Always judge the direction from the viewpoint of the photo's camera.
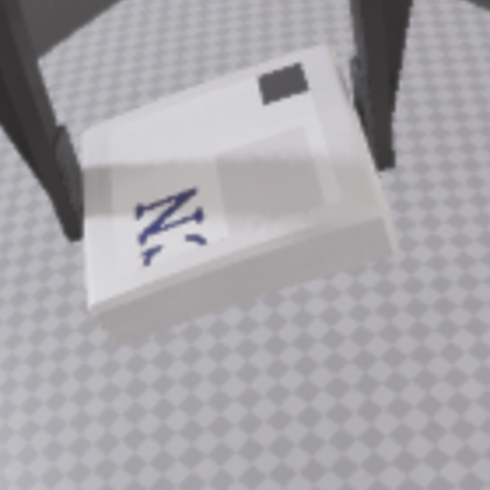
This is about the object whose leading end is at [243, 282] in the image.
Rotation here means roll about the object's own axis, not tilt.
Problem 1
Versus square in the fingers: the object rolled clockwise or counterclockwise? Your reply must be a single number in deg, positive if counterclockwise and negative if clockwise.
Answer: 9
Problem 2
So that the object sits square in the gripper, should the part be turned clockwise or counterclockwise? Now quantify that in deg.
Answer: clockwise, 9 degrees
